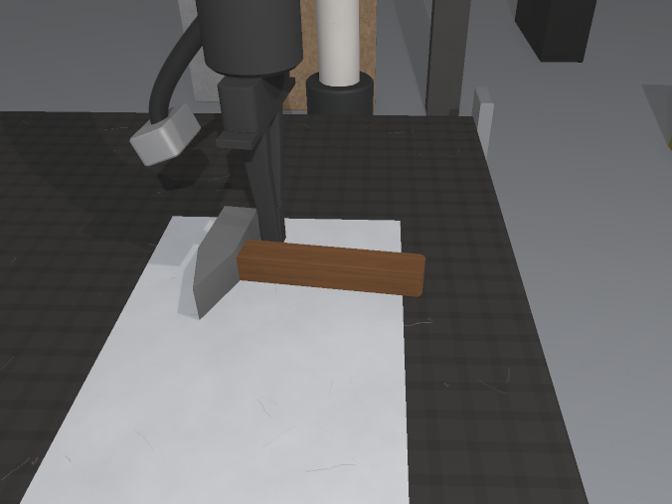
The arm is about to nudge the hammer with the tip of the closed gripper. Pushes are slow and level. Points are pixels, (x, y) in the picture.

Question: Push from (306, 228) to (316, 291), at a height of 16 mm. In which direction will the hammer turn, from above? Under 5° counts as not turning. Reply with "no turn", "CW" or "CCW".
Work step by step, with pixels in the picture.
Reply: In the picture, it goes mostly down.
The center of mass is at (234, 252).
The push's line passes right of the center of mass.
Pushing down, right of the center of mass, turns it clockwise.
Answer: CW
